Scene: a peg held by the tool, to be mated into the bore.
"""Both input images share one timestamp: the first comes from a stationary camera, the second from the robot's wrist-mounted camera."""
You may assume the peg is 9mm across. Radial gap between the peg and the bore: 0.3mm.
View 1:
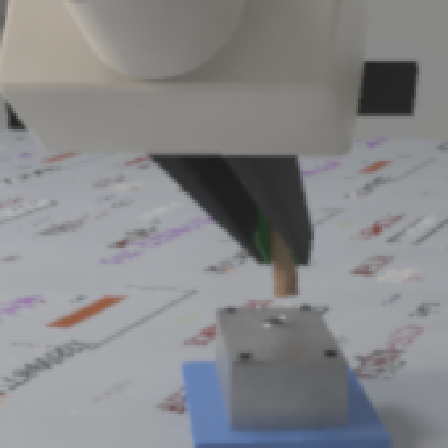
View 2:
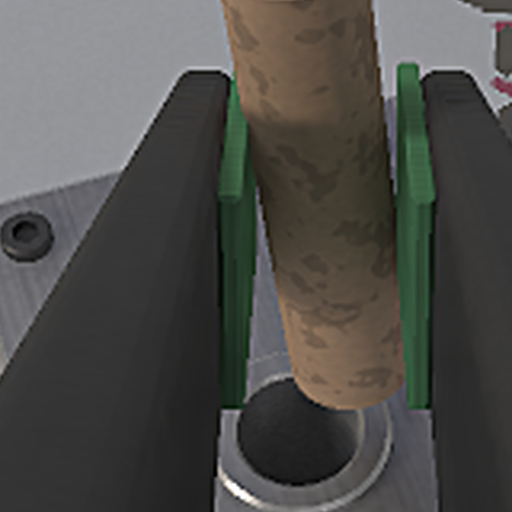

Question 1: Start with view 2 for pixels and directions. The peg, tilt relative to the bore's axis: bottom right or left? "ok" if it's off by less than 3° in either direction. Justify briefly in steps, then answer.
Bottom at (351, 359)
30 mm back along its center line: (309, 79)
If it were straight, that would be at (356, 106)
The difference has a component of 47.0 px left
At about 16.05 px/mm, that's 47.0 / 16.05 = 2.9 mm
Its rear end leans asin(2.9 / 30) = 6° that way, so its bottom points right
So: right
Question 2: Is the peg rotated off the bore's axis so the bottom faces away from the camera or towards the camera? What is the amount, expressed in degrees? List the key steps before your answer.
Bottom at (351, 359)
30 mm back along its center line: (309, 79)
If it were straight, that would be at (356, 106)
The difference has a component of 29.1 px away from the camera
At about 12.55 px/mm, that's 29.1 / 12.55 = 2.3 mm
Its rear end leans asin(2.3 / 30) = 4° that way, so its bottom points towards the camera
So: towards, 4°
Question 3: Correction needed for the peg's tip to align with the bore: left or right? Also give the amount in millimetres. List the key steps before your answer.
Bottom at (351, 359), bore at (298, 428)
Gap along the axis ≈ 9.6 mm
Pushed straight in, it lands at (350, 423)
Its miss has a component of 52.0 px right
Scale that way ≈ 12.96 px/mm
Offset = 52.0 / 12.96 = 4.0 mm
So: left, 4.0 mm
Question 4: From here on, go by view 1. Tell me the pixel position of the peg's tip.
(286, 295)
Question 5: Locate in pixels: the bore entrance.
(276, 320)
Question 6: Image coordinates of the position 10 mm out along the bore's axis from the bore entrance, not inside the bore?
(276, 294)
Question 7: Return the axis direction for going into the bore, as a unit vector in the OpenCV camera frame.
[0.02, 0.95, 0.30]
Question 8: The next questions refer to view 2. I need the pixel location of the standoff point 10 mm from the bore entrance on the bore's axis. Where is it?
(297, 360)
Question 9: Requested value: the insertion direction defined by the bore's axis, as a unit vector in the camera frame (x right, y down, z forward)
[0.00, 0.59, 0.80]
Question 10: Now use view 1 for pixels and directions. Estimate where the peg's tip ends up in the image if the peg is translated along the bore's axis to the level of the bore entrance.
(286, 320)
